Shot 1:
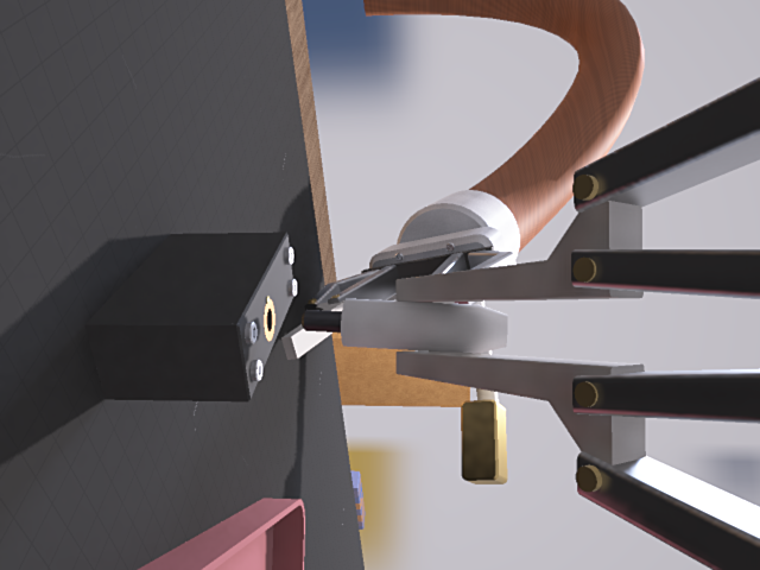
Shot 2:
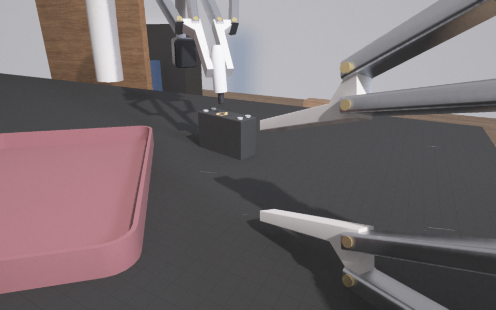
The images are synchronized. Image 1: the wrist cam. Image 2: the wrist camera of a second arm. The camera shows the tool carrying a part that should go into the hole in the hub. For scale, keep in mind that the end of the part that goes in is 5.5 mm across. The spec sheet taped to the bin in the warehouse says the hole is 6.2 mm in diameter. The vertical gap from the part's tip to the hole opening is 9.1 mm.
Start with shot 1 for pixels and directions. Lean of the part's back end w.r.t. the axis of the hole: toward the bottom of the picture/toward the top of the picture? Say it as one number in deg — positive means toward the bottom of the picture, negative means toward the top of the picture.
3

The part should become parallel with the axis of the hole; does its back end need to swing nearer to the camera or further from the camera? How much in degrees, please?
Further, 3°

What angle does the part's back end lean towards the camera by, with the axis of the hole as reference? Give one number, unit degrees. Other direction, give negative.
3

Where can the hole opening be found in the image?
(269, 320)

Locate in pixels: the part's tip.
(303, 320)

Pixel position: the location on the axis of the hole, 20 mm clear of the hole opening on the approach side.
(345, 320)

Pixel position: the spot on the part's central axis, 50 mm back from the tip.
(501, 330)

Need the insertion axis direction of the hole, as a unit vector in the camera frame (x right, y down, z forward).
[-0.99, 0.00, 0.11]

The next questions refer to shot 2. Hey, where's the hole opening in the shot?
(222, 113)

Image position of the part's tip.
(221, 104)

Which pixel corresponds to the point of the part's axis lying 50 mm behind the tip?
(216, 46)

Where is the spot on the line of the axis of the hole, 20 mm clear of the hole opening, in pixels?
(221, 92)

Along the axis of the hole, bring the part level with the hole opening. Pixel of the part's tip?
(221, 113)

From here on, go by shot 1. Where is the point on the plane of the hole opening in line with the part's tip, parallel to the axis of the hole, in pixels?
(268, 320)
